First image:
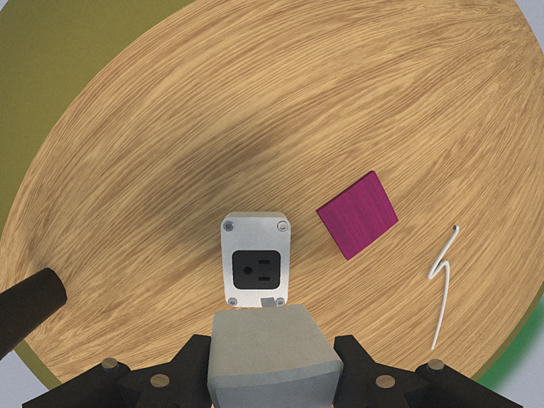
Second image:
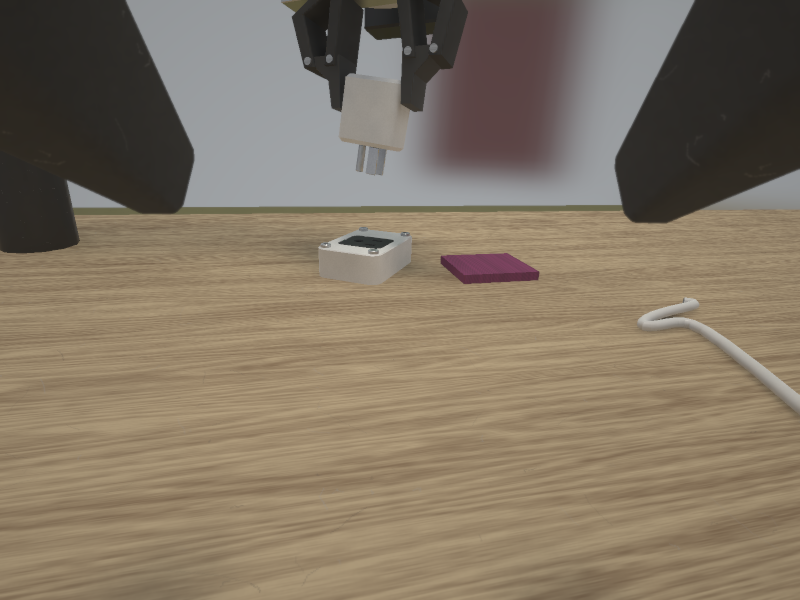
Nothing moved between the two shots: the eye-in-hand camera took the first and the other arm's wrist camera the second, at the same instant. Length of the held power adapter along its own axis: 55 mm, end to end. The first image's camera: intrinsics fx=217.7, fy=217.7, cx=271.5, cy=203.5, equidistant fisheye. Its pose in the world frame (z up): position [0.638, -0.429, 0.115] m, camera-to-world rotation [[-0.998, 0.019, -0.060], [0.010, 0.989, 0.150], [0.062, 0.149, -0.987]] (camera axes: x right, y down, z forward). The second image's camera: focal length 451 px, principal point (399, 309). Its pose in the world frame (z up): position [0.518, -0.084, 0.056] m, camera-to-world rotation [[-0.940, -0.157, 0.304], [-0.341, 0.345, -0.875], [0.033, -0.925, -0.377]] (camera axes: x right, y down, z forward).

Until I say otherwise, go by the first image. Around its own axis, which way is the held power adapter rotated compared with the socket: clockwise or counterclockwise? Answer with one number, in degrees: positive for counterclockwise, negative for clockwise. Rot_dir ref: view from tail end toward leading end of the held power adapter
1
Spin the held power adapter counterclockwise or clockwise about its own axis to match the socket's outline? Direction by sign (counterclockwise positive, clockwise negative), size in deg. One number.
-1
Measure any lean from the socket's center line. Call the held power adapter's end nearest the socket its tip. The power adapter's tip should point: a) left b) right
b
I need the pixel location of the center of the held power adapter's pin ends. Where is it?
(256, 310)
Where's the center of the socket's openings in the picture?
(256, 270)
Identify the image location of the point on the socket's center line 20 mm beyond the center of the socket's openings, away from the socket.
(256, 285)
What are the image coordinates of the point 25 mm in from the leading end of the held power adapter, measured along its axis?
(264, 342)
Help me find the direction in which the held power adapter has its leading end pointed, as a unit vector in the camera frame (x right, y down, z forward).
[-0.18, -0.06, 0.98]
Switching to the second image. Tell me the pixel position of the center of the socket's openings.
(366, 241)
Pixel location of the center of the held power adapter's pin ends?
(367, 173)
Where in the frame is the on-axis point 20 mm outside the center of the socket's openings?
(366, 212)
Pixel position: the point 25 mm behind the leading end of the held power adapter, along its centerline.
(372, 132)
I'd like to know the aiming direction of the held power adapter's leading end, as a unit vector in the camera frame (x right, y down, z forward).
[-0.17, 0.93, 0.33]
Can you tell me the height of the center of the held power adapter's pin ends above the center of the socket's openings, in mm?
45.4
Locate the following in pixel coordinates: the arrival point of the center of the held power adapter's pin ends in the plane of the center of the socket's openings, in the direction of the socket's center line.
(366, 241)
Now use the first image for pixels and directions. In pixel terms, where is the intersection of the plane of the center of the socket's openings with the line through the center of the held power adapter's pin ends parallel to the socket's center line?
(256, 270)
